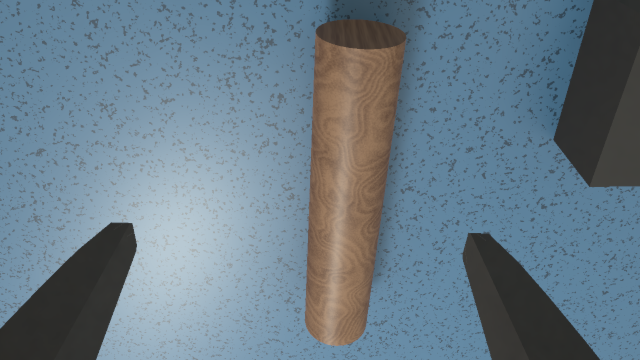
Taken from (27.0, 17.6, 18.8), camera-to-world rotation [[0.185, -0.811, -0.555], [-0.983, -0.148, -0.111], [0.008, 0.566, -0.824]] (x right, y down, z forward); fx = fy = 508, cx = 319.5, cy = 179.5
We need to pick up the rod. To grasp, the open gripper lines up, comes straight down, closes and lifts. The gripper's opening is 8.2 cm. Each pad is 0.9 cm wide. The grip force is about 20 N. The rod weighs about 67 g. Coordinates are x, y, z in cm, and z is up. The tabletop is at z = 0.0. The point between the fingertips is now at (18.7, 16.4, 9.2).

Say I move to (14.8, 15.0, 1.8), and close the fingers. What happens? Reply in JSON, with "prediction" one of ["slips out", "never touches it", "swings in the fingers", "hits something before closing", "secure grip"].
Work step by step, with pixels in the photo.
Open fingertips: (222, 192) and (420, 198)
Their height above the table: 1.8 cm
Way in: clear.
The fingers overlap it by 1.3 cm from their tips.
Width at the pads: 3.0 cm
Once gripped, the pads press on it about 10° from head-on.
Weight: about 67 g
Center of mass: (345, 204), 0.6 cm horizontally from the middle of where it's gripped
The pads can hold that.
Answer: {"prediction": "secure grip"}
